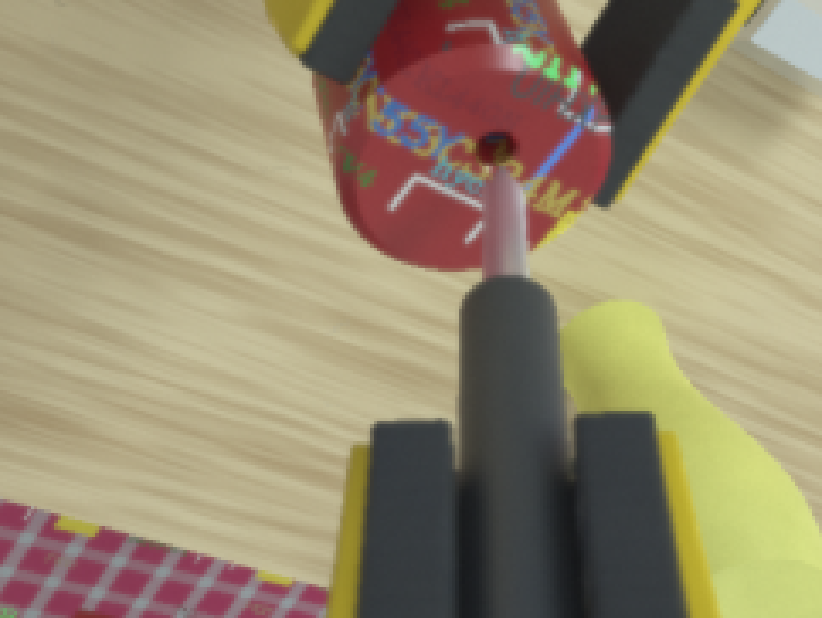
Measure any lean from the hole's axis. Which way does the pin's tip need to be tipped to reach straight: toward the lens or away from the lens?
Toward the lens, by 14.4°.

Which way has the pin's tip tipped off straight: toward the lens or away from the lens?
Away from the lens, by 14.4°.

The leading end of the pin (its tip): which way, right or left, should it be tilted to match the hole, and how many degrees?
Left, 7.5°
